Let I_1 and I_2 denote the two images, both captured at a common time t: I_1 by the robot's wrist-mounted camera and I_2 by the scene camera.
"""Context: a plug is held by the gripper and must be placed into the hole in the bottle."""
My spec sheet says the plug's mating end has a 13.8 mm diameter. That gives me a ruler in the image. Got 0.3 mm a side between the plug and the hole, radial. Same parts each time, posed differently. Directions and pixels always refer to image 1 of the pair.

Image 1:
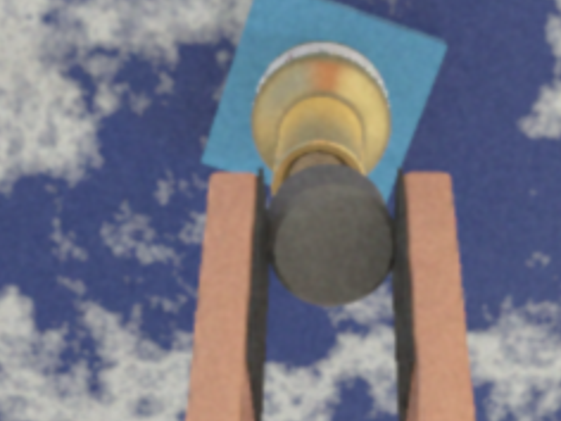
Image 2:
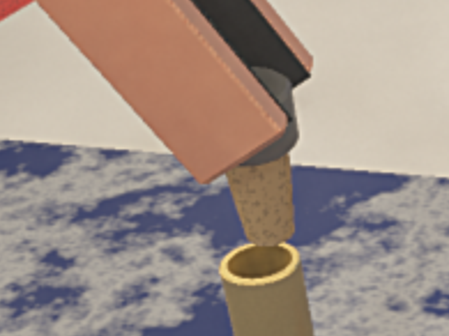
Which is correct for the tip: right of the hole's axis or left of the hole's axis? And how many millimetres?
0.3 mm left

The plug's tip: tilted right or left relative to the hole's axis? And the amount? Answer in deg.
5 degrees left
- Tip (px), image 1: [317, 180]
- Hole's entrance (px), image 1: [319, 187]

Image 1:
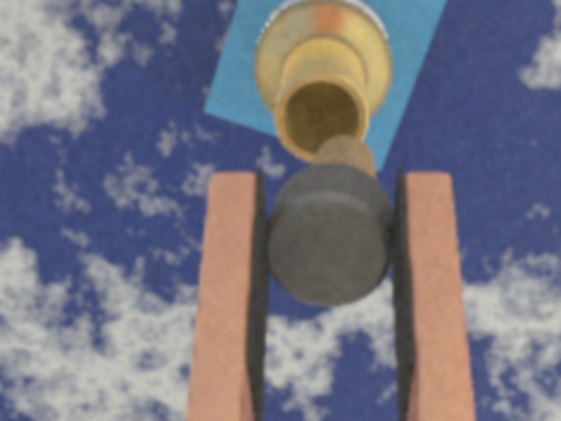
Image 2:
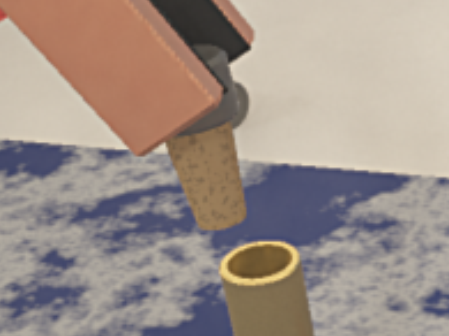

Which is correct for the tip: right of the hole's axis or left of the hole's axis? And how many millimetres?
4.3 mm right

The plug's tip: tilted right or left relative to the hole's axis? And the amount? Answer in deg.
5 degrees right
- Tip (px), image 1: [345, 163]
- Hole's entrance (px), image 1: [321, 118]

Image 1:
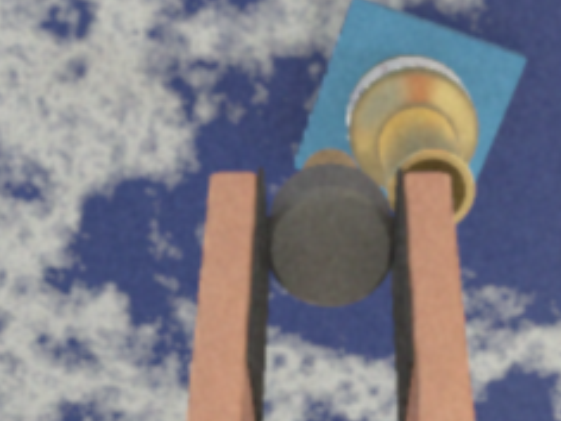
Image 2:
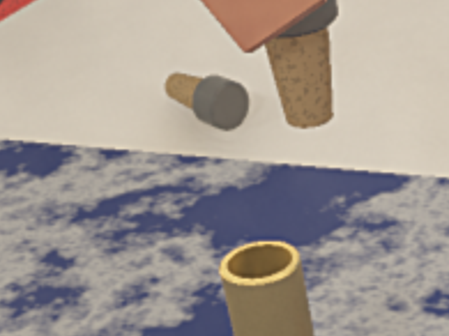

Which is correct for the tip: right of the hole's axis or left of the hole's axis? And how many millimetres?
18.7 mm left

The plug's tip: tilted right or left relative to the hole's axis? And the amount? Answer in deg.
0 degrees
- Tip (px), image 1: [330, 176]
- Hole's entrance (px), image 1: [431, 191]

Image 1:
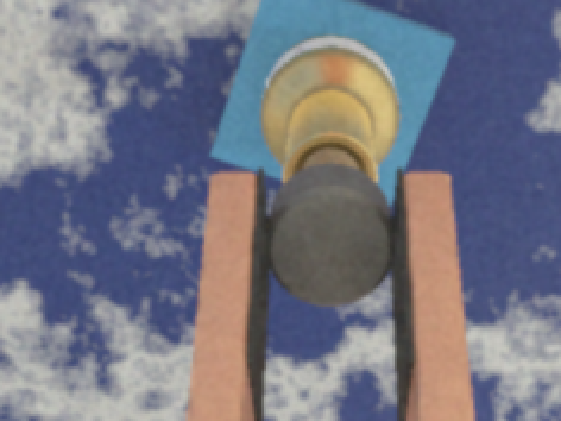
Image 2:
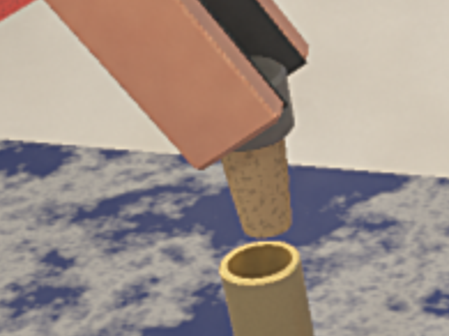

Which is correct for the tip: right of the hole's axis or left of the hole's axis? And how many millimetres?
0.0 mm

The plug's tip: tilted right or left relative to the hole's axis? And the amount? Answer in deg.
0 degrees
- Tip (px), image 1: [330, 176]
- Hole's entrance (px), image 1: [330, 178]

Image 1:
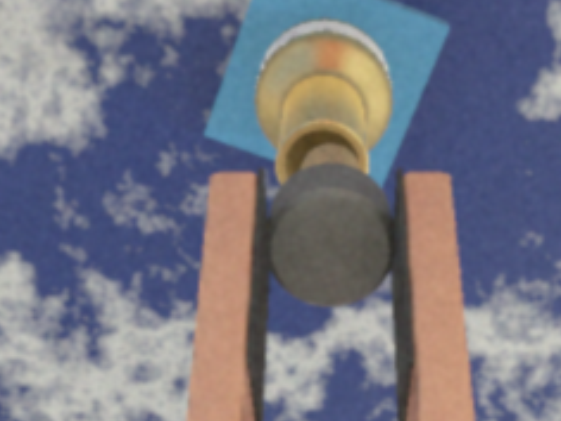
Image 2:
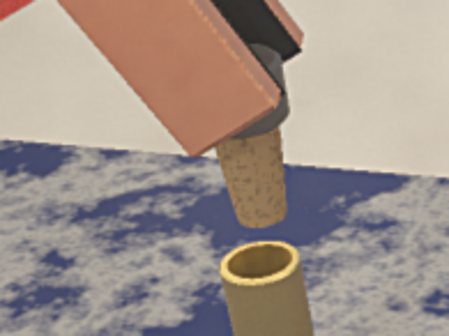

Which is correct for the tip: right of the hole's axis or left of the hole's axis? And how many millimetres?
1.6 mm right

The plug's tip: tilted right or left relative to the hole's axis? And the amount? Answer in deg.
0 degrees
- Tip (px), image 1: [330, 171]
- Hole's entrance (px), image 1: [322, 165]
